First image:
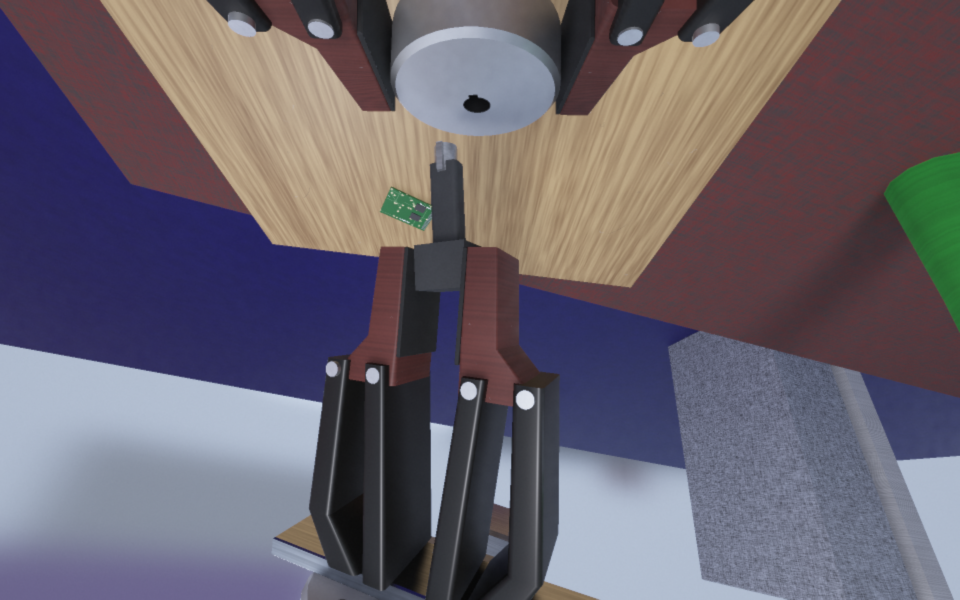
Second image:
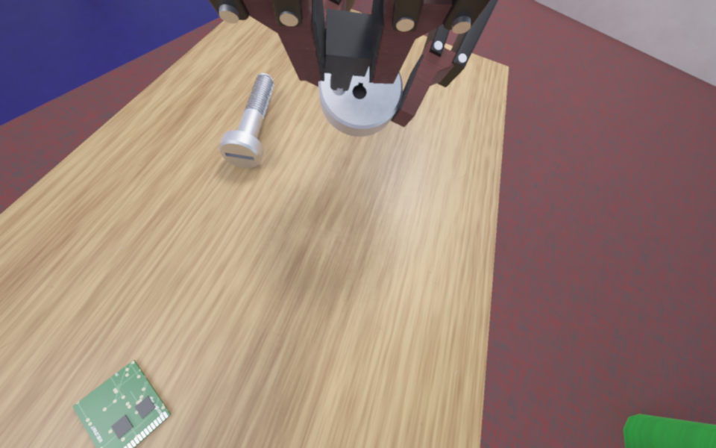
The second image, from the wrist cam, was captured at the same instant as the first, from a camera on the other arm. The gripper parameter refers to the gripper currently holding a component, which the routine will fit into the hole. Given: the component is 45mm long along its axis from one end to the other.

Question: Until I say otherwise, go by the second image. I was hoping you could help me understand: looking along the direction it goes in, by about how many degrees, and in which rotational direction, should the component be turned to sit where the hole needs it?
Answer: 8° clockwise
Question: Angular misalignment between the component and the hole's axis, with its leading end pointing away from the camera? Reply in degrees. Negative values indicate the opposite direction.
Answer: 2
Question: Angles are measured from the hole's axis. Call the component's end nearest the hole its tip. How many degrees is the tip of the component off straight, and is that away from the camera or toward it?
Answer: 2°, away from the camera
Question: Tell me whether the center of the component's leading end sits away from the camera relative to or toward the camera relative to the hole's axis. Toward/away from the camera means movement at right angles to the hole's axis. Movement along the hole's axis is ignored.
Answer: Toward
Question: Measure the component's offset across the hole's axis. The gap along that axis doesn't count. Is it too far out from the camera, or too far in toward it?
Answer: Too far in toward the camera, 4.9 mm.
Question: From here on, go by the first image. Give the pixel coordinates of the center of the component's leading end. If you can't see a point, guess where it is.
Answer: (445, 147)
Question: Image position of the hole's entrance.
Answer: (476, 105)
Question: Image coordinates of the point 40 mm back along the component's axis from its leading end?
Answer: (450, 273)
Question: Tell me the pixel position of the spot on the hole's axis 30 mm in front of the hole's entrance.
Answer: (474, 204)
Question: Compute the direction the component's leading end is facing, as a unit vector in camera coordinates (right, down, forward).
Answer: [-0.04, -1.00, 0.03]
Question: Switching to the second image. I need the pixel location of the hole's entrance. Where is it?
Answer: (359, 91)
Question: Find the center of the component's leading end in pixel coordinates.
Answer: (338, 88)
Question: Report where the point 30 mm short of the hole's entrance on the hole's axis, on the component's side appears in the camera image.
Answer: (366, 60)
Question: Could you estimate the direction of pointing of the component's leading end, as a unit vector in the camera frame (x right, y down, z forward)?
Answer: [-0.15, -0.06, 0.99]
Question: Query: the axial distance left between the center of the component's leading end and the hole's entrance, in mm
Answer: 9.5 mm
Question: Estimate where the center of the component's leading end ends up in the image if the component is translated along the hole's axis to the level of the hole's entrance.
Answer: (338, 96)
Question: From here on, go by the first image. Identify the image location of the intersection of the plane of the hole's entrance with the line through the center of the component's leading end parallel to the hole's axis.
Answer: (446, 118)
